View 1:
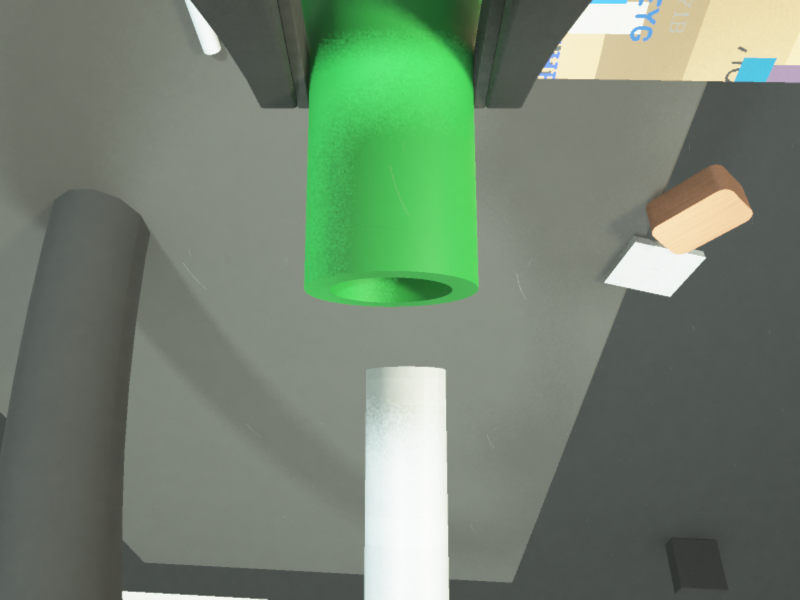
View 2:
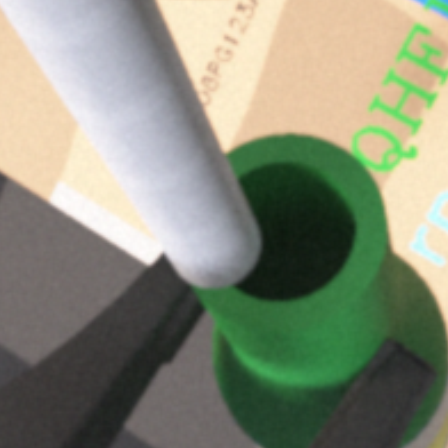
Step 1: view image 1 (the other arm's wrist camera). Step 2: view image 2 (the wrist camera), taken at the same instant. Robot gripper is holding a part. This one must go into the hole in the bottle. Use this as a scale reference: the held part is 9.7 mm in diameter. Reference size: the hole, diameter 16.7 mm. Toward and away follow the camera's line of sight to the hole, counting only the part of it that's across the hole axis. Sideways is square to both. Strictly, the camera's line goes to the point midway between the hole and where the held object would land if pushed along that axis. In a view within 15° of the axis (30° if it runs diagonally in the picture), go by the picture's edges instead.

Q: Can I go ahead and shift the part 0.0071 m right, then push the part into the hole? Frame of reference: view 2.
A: Yes. It's already straight, so go ahead.
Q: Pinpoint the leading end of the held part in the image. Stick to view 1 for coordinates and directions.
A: (405, 370)
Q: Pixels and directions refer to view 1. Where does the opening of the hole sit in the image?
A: (391, 291)
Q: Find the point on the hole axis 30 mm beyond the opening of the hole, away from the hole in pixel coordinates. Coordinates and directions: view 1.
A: (391, 521)
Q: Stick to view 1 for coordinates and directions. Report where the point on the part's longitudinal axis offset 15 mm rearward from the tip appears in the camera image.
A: (406, 497)
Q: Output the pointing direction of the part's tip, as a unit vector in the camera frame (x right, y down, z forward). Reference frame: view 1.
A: [0.00, -0.98, 0.20]
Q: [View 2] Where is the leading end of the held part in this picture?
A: (215, 244)
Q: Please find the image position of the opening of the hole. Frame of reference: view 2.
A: (281, 231)
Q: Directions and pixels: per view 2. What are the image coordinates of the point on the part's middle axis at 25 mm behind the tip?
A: (172, 166)
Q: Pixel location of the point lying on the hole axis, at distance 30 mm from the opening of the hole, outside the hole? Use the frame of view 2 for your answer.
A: (244, 138)
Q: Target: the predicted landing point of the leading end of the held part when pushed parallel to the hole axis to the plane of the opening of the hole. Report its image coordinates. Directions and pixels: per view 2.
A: (230, 273)
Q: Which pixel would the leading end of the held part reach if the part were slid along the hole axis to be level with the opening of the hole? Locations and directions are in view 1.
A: (405, 279)
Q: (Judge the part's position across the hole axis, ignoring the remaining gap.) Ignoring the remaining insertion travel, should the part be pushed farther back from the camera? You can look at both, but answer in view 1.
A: Yes.
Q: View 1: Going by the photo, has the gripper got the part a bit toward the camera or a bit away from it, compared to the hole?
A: A bit toward the camera, 7.2 mm.
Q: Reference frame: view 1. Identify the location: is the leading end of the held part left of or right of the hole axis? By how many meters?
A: 0.0018 m right
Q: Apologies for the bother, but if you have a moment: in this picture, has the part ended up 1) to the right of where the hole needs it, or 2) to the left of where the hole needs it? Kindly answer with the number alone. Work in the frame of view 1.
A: 1
